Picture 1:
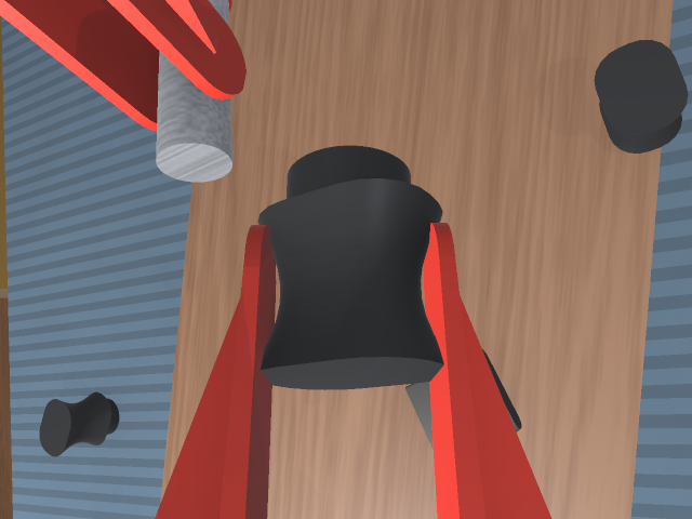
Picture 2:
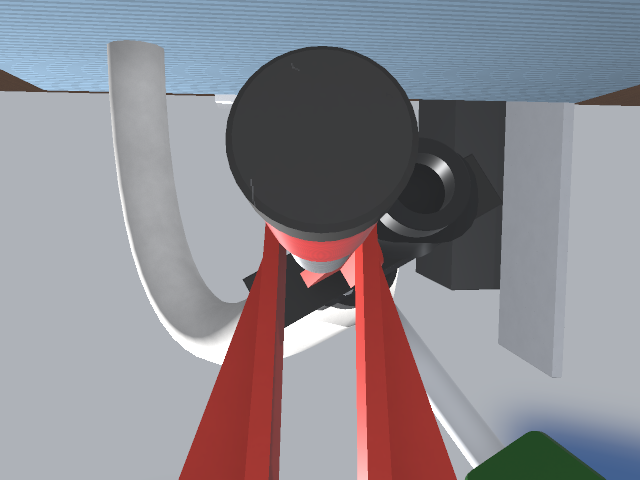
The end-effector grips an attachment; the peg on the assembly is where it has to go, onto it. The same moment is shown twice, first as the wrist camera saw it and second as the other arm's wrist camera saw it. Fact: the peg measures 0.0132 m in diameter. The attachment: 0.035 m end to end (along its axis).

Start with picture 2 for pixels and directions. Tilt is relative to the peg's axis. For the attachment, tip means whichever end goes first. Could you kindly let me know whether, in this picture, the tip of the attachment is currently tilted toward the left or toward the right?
The tip is tilted toward the right.
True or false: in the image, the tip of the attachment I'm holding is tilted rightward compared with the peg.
True
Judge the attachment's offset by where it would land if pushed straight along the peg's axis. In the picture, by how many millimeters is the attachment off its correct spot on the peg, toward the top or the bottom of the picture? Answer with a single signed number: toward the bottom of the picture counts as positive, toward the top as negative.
-14.0 mm
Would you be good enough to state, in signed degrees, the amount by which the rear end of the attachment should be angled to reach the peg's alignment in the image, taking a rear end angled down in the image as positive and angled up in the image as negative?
-3°
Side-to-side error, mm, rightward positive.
23.2 mm
